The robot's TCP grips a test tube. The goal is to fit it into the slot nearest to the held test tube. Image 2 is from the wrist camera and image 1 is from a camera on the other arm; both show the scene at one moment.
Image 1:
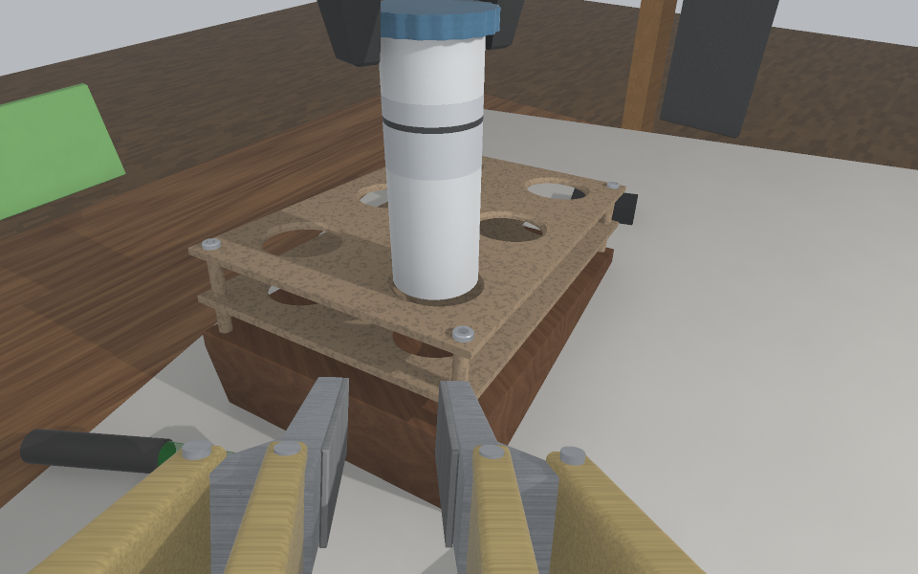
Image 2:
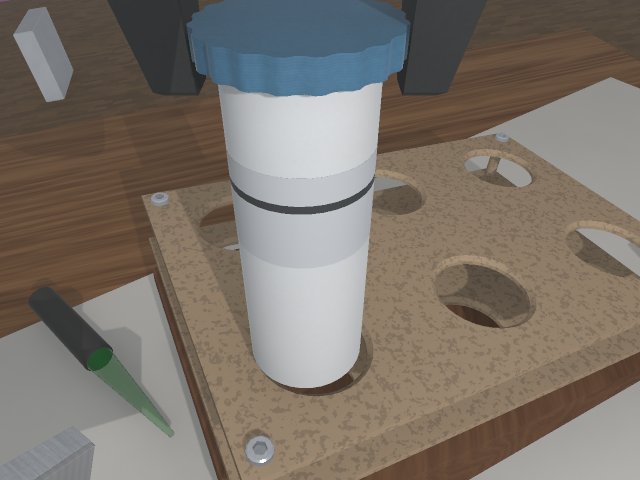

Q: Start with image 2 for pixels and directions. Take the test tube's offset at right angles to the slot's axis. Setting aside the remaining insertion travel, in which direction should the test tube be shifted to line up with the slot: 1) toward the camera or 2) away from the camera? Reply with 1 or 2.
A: 2
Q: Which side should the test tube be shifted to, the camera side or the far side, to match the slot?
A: The far side, 2.6 mm.
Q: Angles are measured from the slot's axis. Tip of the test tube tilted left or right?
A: Right
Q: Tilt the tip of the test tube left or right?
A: Left
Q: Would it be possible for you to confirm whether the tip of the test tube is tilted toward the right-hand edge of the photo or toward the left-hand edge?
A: It is tilted toward the right-hand edge.
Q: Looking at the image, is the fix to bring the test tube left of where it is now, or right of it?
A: The fix is to bring it right.
